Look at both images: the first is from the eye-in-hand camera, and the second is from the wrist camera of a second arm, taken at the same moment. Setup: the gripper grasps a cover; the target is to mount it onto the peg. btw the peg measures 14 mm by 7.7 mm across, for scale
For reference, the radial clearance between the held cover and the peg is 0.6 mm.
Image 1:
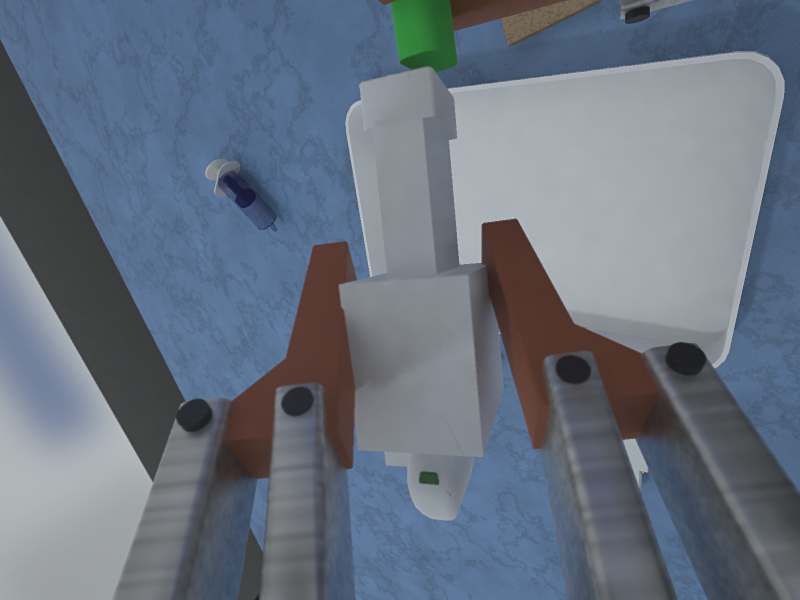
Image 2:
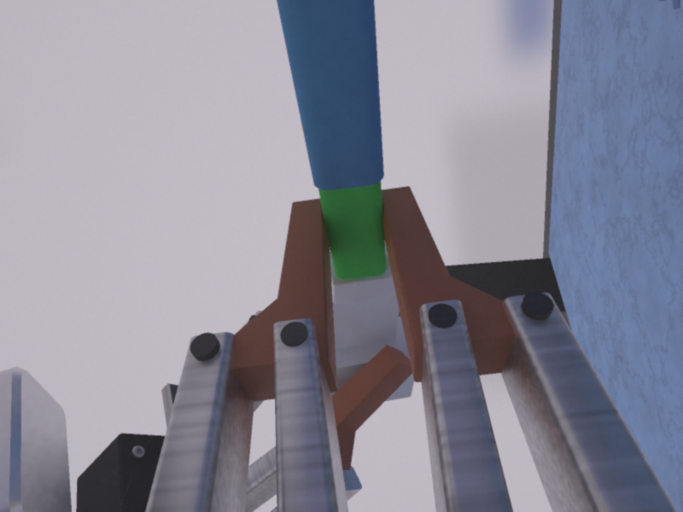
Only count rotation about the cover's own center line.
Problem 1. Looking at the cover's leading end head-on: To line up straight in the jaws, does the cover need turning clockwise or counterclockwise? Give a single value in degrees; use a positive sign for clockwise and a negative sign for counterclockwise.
-16
